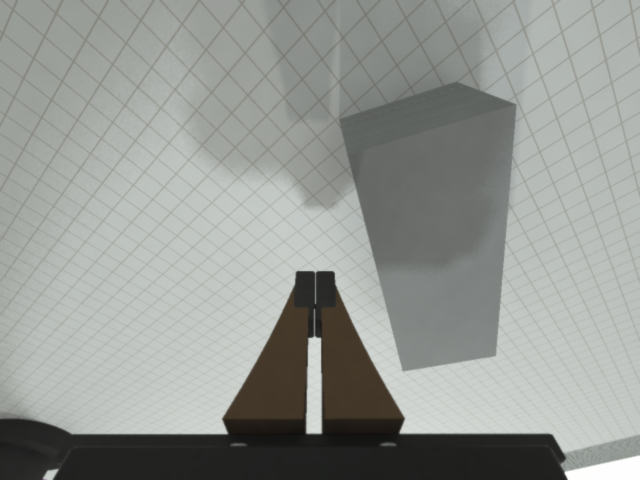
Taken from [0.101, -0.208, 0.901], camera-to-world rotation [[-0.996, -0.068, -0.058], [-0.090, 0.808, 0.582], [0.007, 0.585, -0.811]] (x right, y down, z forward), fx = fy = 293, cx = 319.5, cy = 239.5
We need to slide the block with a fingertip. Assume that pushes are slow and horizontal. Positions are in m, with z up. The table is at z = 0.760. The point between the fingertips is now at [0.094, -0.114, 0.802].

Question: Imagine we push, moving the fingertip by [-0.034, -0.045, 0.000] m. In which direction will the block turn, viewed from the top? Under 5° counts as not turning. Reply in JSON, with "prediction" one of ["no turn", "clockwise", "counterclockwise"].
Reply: {"prediction": "clockwise"}

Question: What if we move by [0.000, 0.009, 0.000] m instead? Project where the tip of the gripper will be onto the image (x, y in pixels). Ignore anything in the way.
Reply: [313, 293]
